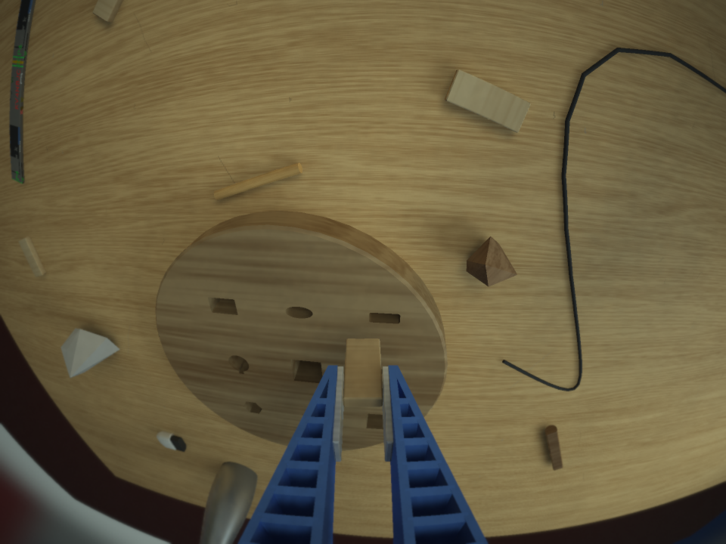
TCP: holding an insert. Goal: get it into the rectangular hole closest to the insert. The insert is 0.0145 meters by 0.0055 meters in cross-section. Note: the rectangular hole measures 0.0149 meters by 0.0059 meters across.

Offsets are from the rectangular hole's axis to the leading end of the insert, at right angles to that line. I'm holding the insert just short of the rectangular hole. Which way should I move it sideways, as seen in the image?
Right.
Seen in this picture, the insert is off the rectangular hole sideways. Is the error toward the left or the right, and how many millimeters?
Toward the left, 8.4 mm
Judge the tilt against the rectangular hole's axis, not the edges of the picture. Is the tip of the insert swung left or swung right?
It's swung left.
